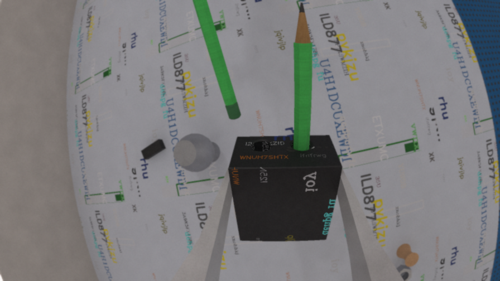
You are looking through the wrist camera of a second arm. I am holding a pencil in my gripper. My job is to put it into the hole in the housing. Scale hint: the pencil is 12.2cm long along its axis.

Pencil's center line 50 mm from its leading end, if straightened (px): (228, 52)
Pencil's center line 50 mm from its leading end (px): (216, 55)
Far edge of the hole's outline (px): (260, 140)
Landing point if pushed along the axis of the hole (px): (235, 118)
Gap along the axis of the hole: 1 mm
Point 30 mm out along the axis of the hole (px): (258, 98)
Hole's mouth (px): (261, 145)
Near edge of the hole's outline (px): (262, 150)
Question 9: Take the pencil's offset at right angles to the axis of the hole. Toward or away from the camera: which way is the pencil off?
Away from the camera
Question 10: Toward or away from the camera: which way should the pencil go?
Toward the camera
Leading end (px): (235, 117)
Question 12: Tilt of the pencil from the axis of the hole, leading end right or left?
Right
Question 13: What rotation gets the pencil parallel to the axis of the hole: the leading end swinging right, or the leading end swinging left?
Left
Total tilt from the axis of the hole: 10°
